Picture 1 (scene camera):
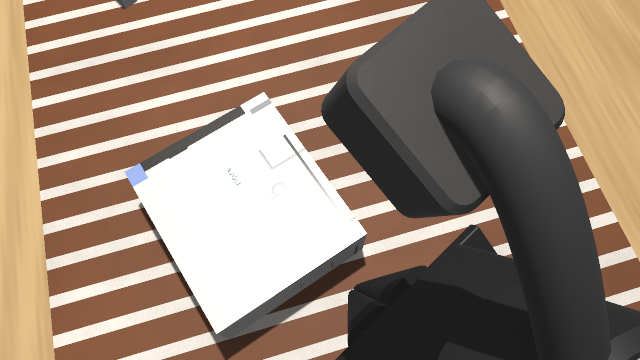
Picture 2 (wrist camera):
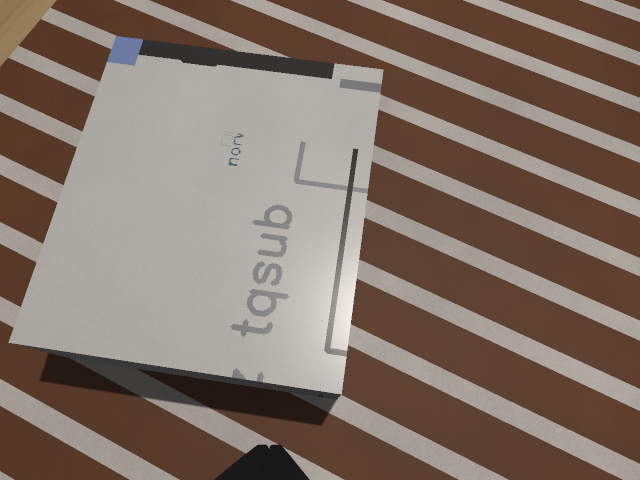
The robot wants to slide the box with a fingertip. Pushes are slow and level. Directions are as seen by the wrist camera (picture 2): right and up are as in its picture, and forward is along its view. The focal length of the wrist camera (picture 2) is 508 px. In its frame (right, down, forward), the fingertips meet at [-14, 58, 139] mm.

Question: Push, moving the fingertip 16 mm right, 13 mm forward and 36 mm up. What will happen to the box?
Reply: It slides, and turns counterclockwise by about 20° (seen from above).

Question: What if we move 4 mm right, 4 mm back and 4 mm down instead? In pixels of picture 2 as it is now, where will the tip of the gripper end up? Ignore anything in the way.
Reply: [281, 473]
